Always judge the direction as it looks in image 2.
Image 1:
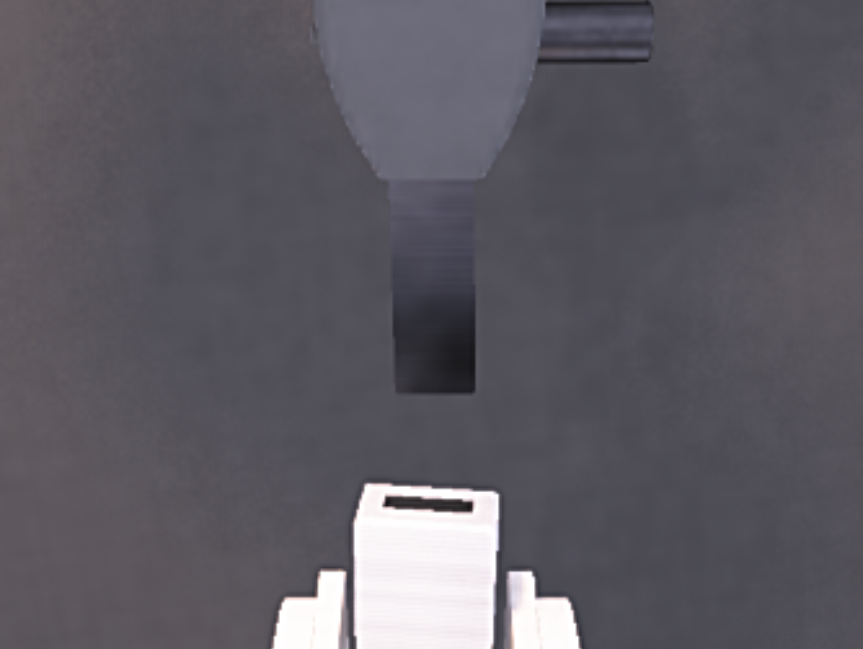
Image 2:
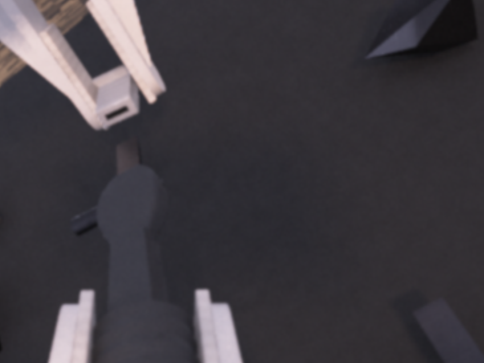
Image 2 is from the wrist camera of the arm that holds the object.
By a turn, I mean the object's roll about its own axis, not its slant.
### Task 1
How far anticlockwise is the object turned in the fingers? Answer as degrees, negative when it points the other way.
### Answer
30
